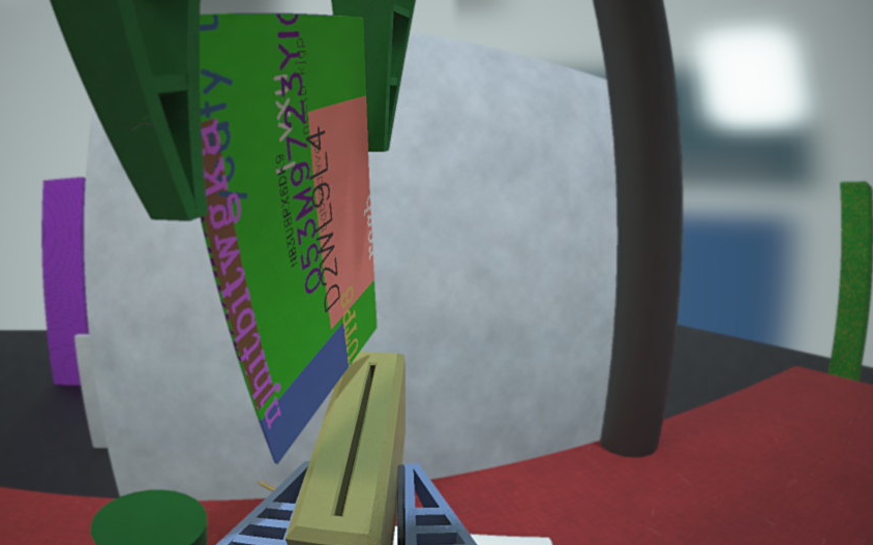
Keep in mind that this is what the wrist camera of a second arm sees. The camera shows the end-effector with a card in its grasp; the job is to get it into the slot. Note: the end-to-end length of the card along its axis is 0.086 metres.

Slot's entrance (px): (358, 425)
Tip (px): (332, 386)
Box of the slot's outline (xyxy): [334, 364, 375, 512]
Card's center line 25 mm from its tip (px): (320, 306)
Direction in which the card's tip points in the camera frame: [0.01, 0.85, 0.53]
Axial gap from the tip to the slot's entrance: 5.8 mm
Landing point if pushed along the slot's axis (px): (335, 403)
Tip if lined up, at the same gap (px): (356, 408)
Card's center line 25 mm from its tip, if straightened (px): (323, 299)
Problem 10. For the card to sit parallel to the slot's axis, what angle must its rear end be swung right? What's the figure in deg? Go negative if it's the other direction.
1
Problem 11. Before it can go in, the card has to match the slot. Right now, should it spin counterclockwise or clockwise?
counterclockwise
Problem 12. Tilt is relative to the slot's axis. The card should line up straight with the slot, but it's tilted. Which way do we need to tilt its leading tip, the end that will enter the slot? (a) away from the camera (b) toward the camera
b
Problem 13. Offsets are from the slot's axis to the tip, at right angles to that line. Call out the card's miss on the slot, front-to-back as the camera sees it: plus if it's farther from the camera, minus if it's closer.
+9.5 mm
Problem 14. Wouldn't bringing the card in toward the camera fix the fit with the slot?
Yes
